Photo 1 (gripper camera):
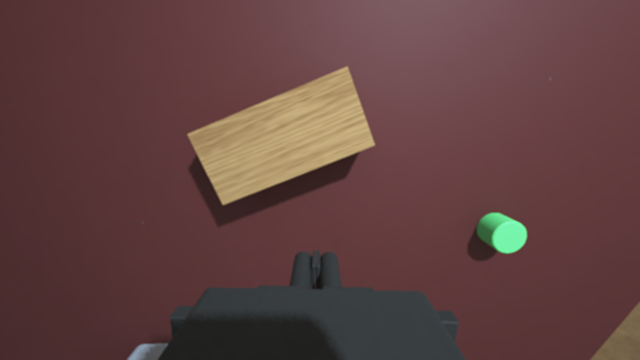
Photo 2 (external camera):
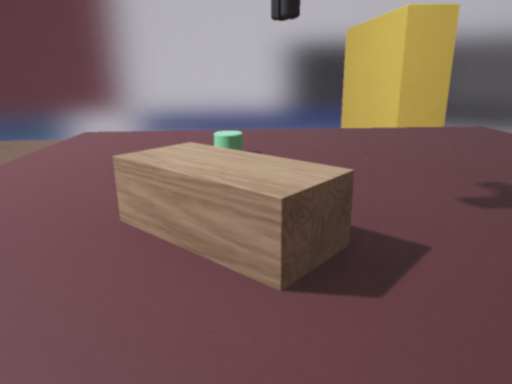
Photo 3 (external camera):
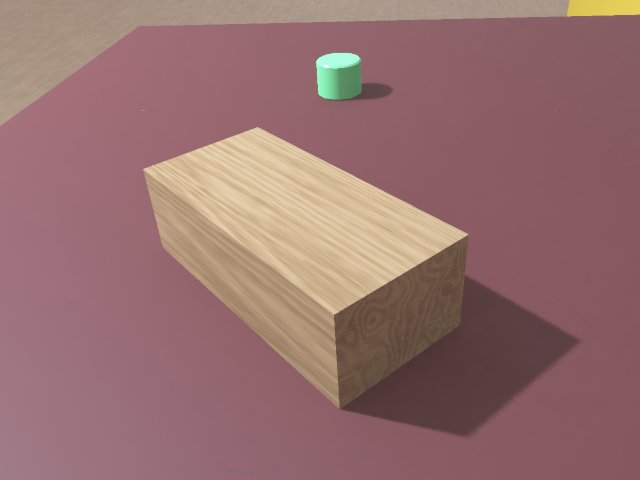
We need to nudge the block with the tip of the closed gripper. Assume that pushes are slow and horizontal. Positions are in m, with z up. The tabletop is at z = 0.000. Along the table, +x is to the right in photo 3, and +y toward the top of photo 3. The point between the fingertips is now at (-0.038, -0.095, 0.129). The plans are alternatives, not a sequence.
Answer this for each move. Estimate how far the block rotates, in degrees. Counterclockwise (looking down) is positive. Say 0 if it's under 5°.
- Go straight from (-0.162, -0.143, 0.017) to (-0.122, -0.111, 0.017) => -18
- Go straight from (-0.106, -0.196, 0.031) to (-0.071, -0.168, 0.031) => 23
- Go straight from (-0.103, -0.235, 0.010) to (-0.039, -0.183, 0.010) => 36
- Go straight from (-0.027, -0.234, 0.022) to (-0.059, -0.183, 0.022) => 0
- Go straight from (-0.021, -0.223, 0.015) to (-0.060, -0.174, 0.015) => 0
